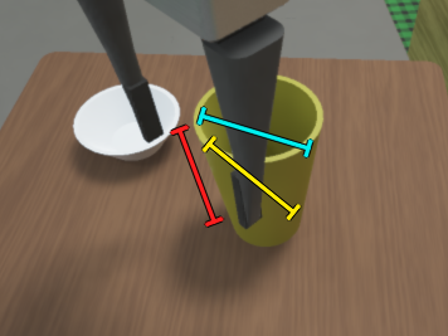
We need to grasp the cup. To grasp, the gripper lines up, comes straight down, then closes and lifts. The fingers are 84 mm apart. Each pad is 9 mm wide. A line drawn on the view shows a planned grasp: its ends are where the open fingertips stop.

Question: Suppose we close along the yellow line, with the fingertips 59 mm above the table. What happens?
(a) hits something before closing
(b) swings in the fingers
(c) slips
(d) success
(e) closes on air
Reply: d
